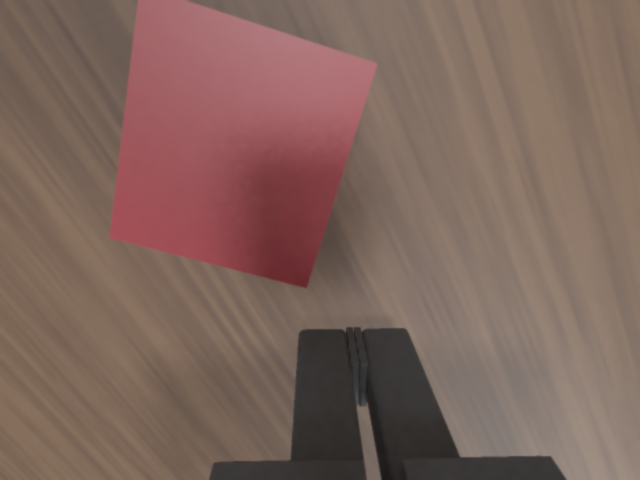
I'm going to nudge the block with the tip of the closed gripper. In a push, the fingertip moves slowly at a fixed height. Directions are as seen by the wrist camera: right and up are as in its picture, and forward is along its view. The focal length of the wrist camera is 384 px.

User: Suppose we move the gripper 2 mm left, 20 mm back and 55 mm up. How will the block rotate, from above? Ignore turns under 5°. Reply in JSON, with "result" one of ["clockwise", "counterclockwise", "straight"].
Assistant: {"result": "counterclockwise"}
